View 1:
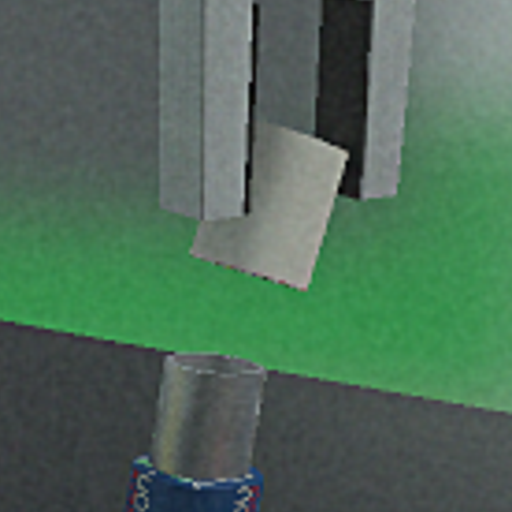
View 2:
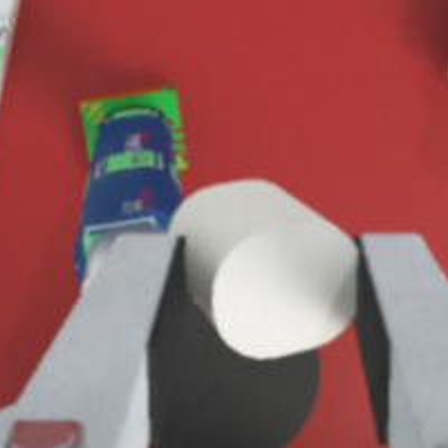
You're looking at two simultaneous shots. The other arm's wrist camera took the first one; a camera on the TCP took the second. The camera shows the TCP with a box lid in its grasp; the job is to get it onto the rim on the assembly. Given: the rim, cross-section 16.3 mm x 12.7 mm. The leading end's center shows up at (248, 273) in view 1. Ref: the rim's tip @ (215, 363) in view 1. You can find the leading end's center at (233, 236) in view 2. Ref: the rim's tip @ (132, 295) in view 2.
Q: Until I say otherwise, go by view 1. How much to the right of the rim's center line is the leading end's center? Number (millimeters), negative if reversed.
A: 3
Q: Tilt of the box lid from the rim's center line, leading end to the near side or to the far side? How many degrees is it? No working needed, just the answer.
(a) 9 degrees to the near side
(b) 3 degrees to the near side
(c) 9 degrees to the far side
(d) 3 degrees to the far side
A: a
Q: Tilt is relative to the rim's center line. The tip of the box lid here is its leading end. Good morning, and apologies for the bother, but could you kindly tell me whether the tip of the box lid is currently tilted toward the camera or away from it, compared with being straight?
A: Toward
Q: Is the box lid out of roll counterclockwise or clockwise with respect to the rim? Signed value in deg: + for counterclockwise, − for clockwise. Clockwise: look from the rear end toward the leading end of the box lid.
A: -3
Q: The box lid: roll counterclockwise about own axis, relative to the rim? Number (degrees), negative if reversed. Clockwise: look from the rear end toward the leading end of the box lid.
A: -3
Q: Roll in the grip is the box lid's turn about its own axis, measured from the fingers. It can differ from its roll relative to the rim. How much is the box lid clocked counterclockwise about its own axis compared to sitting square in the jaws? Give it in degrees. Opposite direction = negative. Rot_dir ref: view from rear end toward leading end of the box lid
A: 4
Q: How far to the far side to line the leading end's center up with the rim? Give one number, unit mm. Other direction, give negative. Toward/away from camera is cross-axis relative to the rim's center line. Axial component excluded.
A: -20
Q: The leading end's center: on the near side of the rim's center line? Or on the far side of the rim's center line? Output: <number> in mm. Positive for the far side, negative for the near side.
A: 20
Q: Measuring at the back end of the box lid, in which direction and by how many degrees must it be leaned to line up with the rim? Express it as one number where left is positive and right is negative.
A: +8°
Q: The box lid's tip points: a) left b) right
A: a
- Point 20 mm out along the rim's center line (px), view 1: (235, 233)
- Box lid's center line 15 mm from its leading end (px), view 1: (275, 184)
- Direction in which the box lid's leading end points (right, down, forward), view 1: [-0.30, 0.96, 0.01]
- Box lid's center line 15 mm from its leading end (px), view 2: (267, 268)
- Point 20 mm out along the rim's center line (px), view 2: (132, 350)
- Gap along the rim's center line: 11 mm
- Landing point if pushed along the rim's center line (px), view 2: (226, 213)
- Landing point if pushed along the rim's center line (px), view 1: (237, 342)
